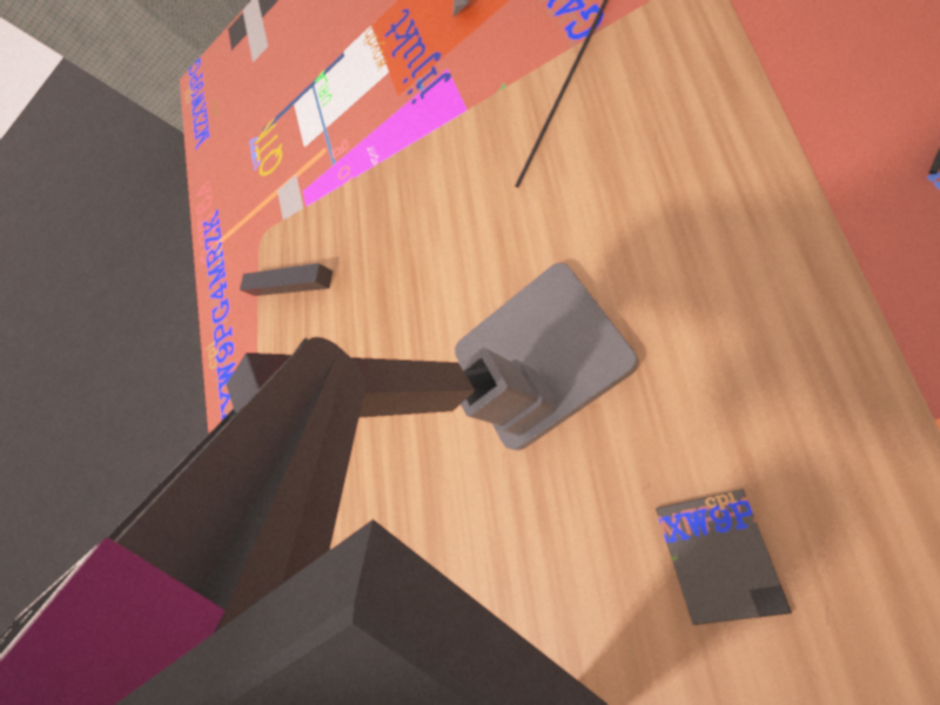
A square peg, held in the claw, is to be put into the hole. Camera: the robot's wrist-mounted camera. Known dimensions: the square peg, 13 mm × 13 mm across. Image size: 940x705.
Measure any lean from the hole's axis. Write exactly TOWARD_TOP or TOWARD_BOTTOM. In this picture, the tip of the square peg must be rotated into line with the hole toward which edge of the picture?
TOWARD_BOTTOM
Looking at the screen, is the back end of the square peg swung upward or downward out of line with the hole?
downward
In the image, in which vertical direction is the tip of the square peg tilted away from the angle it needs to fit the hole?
Up
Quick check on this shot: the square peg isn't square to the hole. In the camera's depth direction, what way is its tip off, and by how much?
Toward the camera, 5°
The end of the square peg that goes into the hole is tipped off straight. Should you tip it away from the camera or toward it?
away
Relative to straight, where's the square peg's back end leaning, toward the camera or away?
It's leaning away from the camera.
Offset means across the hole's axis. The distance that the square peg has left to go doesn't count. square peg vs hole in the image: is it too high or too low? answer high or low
low
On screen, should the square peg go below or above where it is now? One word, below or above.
above
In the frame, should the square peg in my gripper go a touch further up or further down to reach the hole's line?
up
